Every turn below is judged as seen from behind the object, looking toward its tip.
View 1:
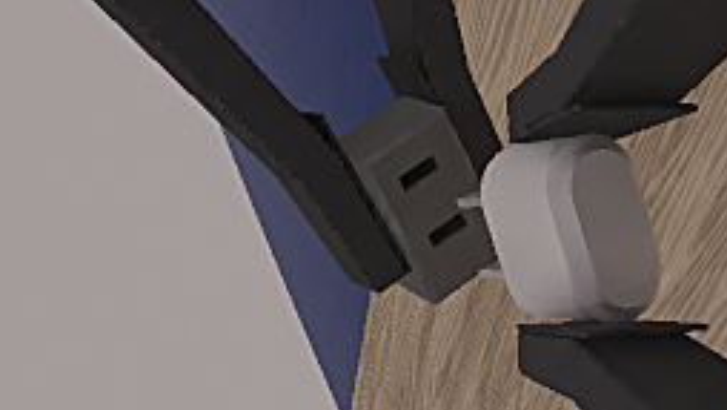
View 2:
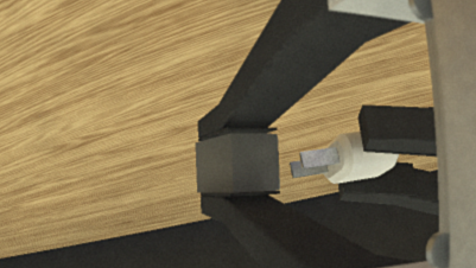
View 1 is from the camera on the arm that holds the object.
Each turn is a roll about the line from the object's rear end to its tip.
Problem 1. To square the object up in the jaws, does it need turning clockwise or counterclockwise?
clockwise
